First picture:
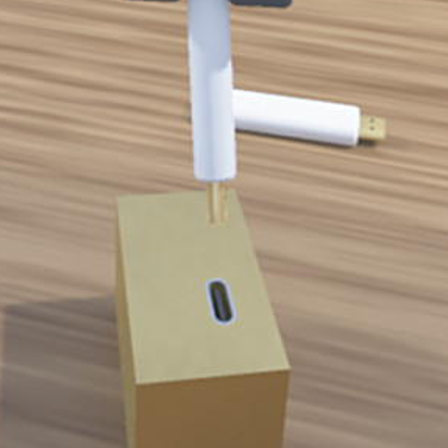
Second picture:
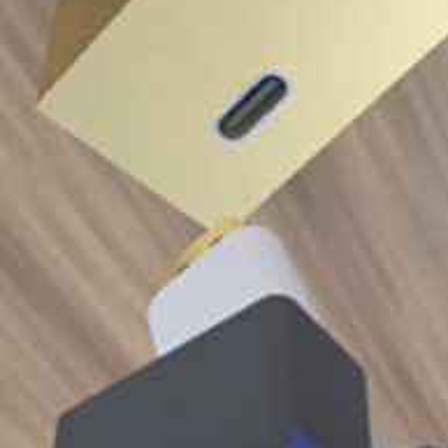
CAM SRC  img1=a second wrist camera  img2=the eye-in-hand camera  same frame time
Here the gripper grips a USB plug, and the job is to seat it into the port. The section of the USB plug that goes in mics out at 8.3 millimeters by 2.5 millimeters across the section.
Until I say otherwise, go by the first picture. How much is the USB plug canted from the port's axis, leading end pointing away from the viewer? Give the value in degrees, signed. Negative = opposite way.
-18
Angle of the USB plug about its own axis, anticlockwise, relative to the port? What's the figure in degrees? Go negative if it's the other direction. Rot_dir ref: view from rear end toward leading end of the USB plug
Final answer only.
-11
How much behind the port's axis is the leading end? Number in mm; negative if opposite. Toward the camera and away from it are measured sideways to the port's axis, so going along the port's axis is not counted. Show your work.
The first picture: leading end at (217, 215), port at (220, 301)
The second picture: leading end at (204, 251), port at (252, 107)
Let g be the gap along the axis, d the offset away from the first picture's camera, and s the offset to the right in the first picture
s ≈ -1.3 mm
In the first picture it looks 11.6 mm out along the axis: 0.72 g + 0.7 d = 11.6
In the second picture it looks 12.0 mm out along the axis: 0.54 g - 0.5 d + 0.67 s = 12.0
Solving: g = 20.1 mm, d = -4.1 mm
=> -4.1
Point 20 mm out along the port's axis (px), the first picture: (227, 198)
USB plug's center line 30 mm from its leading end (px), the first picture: (209, 15)
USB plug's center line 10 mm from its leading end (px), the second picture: (222, 301)
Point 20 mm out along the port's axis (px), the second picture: (250, 240)
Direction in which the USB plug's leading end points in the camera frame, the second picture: [-0.28, -0.53, 0.80]
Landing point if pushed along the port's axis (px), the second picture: (210, 118)
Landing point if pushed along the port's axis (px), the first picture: (211, 319)
